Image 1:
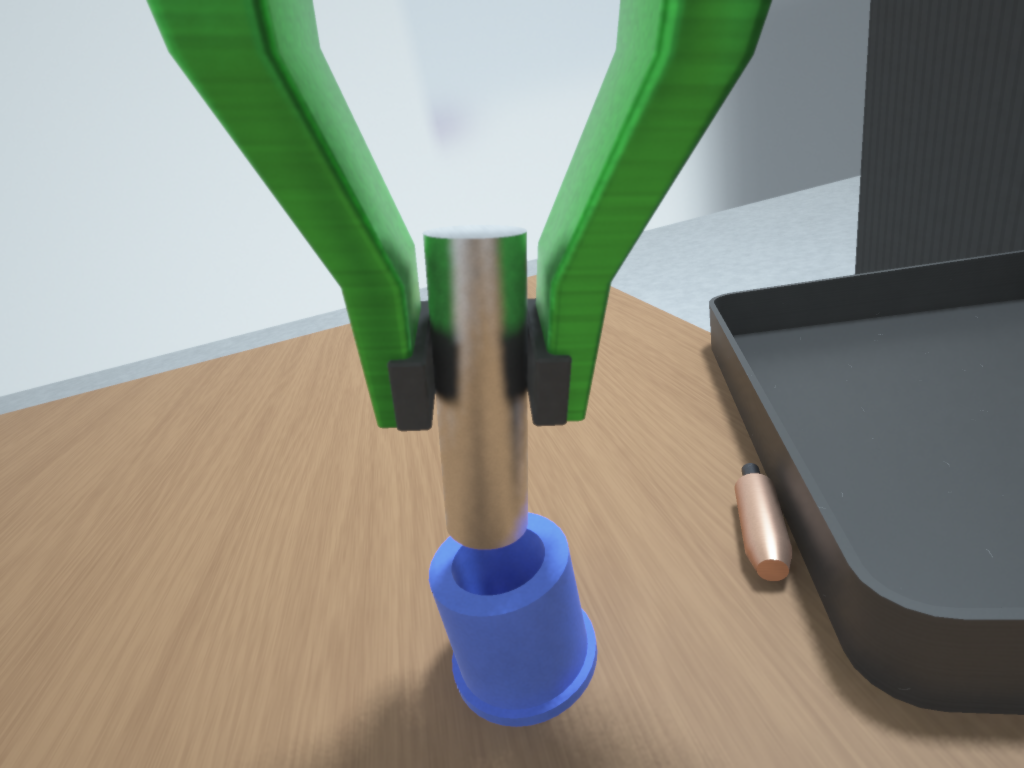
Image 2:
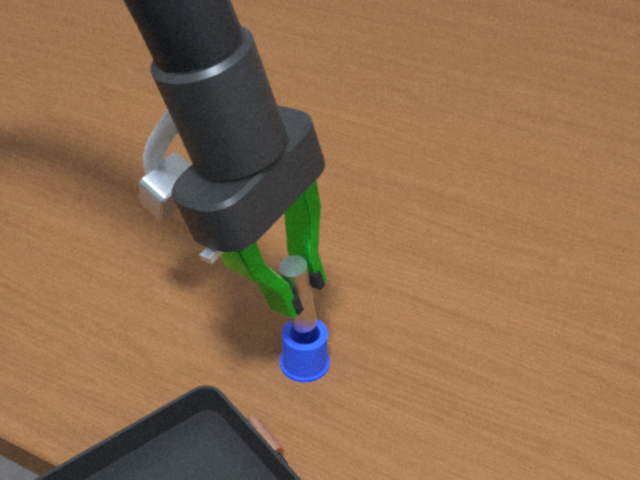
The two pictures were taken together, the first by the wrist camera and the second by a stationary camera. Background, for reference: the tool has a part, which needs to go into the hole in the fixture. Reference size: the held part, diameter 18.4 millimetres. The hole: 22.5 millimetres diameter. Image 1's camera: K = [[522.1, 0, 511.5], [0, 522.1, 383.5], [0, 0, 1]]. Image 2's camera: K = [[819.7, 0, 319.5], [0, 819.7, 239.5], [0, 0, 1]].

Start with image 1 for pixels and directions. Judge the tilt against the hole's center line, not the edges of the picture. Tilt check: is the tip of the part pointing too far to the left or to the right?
left
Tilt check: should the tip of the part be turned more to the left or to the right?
right
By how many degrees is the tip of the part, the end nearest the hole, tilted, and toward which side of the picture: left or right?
11° to the left
